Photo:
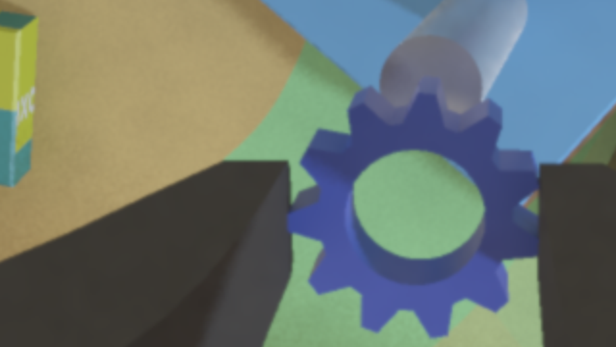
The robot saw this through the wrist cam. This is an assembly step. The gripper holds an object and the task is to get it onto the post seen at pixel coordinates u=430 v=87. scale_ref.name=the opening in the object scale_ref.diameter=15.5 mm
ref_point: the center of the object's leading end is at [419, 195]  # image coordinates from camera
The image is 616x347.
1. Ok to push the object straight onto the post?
Not yet. Swing the object's back end 5.9° left, pivoting on its leading end. Move the object 11.3 mm up in the image. Then slide it straight on.
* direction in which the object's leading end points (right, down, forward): [0.01, -0.27, 0.96]
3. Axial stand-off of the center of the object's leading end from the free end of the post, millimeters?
Hard to tell from nearly end-on: about 5 to 24 mm. A look from the side would settle it.
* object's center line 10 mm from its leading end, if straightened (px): [406, 219]
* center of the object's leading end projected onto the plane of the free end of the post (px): [429, 178]
